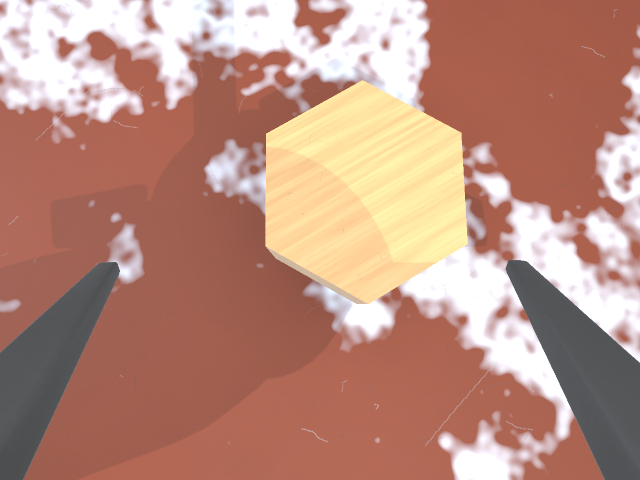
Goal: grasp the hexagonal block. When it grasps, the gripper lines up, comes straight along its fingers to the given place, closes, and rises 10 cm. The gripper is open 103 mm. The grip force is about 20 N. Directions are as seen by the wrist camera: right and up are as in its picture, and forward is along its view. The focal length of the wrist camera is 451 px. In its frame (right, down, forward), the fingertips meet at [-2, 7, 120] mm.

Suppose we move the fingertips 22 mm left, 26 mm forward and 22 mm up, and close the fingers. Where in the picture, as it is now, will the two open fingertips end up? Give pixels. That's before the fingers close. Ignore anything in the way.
[86, 195] and [406, 194]

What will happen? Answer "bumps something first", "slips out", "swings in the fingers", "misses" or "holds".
bumps something first

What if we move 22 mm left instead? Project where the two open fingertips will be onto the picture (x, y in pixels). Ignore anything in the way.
[37, 267] and [426, 265]

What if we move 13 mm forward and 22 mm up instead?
[138, 190] and [488, 189]

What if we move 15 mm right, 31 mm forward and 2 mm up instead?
[206, 255] and [514, 253]

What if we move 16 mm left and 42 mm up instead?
[57, 109] and [446, 109]

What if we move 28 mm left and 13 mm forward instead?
[42, 264] and [394, 262]

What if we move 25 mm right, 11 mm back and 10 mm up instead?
[204, 229] and [631, 227]

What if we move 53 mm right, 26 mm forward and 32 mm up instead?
[319, 162] and [637, 161]

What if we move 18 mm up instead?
[118, 199] and [506, 198]
